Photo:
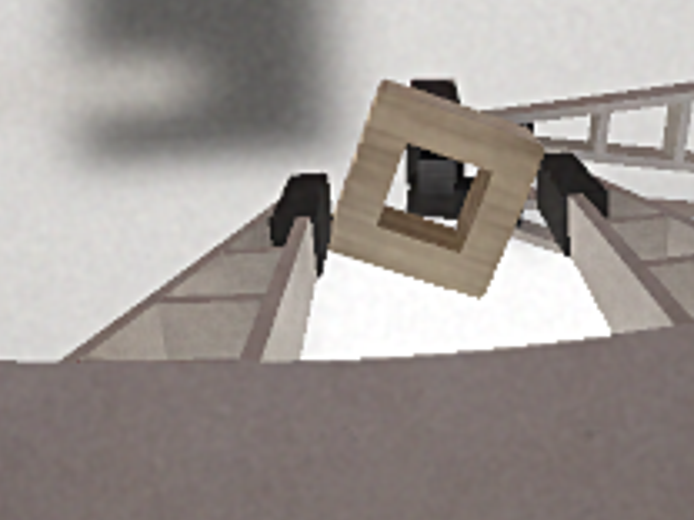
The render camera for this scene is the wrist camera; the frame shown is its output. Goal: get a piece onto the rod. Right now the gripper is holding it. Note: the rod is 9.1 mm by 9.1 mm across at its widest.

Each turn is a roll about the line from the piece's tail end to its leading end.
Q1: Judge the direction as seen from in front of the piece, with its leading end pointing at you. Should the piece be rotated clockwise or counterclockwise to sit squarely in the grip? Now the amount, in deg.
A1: 24 degrees clockwise
